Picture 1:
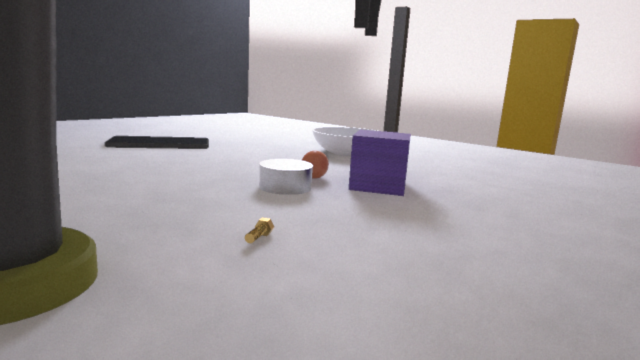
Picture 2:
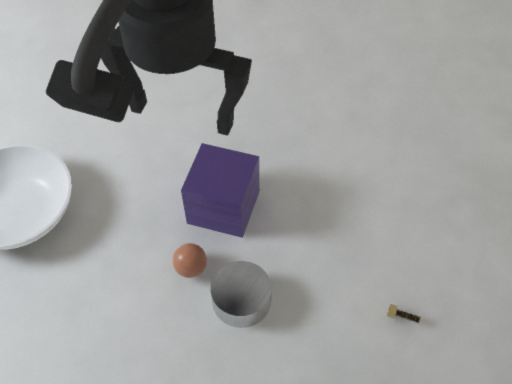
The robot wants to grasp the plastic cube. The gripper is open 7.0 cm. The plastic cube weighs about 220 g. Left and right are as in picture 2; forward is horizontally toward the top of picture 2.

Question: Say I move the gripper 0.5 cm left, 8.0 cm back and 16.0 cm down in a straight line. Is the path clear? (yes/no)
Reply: no
